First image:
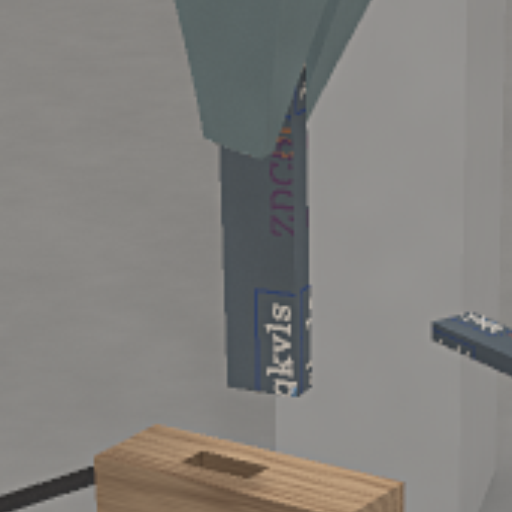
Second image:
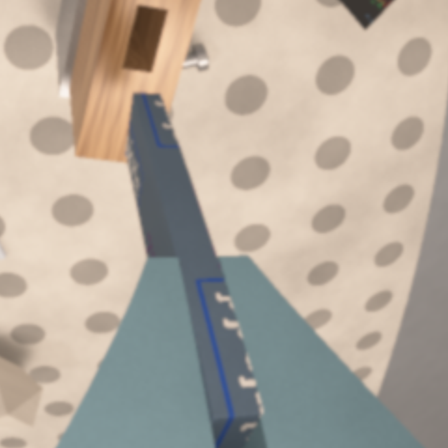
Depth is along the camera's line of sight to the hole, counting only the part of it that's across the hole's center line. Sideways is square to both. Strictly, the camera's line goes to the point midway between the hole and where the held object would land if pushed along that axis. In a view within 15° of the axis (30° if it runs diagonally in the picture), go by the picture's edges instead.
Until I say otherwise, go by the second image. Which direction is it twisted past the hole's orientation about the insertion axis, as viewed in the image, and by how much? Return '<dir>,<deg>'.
counterclockwise,7.5

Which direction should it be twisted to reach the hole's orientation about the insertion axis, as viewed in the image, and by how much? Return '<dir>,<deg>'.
clockwise,7.5

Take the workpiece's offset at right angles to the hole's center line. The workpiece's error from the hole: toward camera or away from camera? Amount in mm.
Away from camera, 10 mm.

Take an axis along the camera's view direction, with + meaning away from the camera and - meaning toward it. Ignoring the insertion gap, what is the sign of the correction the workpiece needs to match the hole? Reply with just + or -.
-

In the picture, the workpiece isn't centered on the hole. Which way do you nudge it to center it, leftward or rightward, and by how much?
Rightward, 7 mm

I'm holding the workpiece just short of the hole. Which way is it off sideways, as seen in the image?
Left.

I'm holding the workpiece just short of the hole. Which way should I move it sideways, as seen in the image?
Right.
